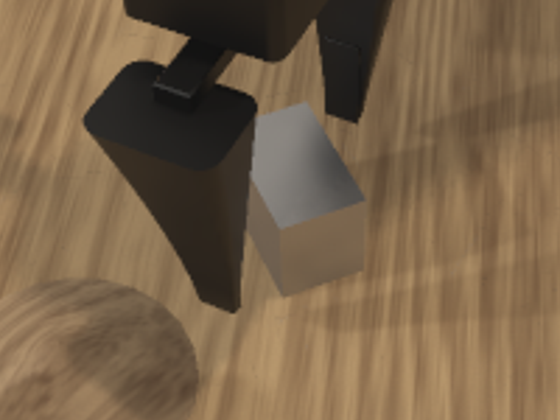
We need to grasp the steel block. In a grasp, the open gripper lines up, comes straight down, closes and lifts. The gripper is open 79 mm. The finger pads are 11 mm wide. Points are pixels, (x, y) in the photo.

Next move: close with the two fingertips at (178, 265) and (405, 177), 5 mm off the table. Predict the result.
It's held firmly, and lifts cleanly.
